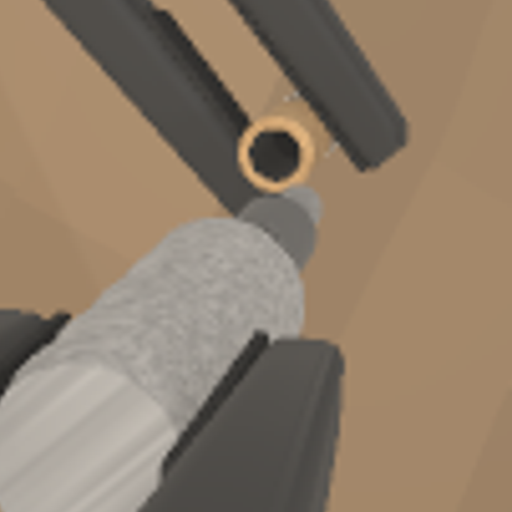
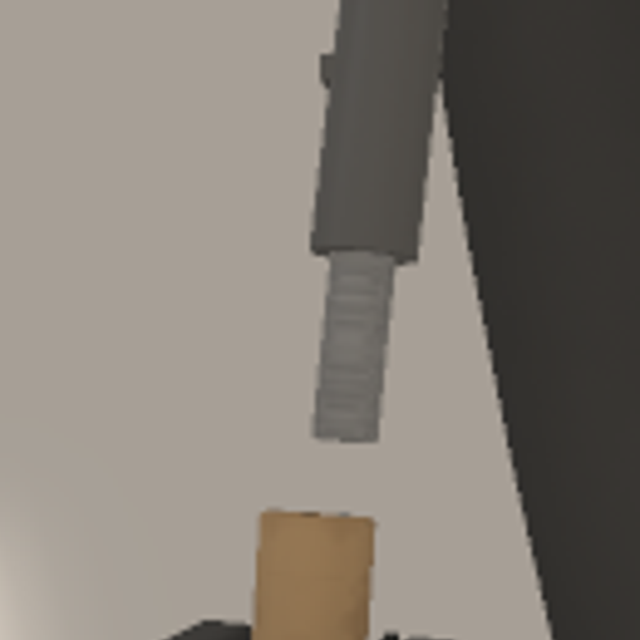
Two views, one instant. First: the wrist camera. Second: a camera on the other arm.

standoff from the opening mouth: 5.6 mm
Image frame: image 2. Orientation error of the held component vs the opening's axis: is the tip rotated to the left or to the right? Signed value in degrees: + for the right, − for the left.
-1
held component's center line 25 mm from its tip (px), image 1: (254, 260)
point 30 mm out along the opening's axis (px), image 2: (353, 108)
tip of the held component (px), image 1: (299, 207)
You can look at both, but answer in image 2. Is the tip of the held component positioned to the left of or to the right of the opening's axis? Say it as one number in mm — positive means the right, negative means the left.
+1.6
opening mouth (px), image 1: (275, 154)
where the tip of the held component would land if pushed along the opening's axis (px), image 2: (339, 514)
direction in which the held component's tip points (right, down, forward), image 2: [-0.09, 0.99, 0.04]
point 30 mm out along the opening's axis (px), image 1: (219, 205)
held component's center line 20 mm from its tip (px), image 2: (371, 182)
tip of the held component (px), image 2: (344, 441)
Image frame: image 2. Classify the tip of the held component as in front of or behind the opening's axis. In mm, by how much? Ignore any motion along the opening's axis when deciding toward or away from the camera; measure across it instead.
5.8 mm behind
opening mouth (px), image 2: (318, 513)
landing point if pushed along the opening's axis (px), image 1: (307, 197)
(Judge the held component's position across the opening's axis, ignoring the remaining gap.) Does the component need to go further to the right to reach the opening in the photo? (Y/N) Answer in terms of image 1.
N
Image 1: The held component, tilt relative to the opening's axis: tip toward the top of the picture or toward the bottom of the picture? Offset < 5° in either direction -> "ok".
ok
